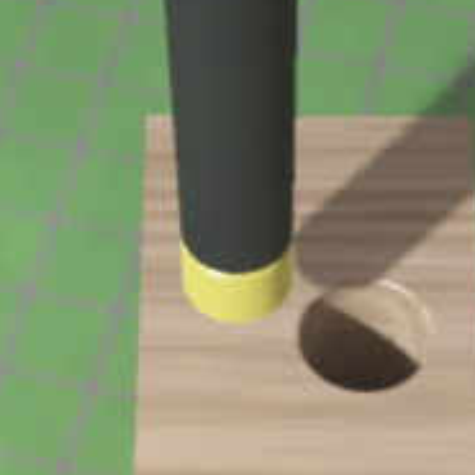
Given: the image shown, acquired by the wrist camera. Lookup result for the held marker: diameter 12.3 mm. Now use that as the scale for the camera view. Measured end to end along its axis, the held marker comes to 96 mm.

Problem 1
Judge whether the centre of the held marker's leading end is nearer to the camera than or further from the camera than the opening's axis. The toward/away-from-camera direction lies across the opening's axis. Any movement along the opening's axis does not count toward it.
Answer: nearer

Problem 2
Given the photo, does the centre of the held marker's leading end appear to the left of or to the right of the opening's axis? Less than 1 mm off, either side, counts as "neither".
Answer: left

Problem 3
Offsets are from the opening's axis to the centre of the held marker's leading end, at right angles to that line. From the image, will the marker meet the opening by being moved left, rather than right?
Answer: No

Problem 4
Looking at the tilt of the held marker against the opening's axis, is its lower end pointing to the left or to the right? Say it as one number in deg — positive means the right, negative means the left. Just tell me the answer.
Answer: 1
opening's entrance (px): [365, 334]
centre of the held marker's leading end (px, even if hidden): [238, 282]
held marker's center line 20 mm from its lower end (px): [235, 163]
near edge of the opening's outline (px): [363, 390]
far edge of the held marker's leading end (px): [240, 245]
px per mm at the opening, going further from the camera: 7.0
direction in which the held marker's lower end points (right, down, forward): [0.01, 0.40, 0.92]
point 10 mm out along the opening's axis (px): [370, 283]
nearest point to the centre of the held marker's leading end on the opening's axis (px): [371, 273]
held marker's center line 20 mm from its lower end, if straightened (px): [237, 163]
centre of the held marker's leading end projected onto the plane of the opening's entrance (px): [238, 342]
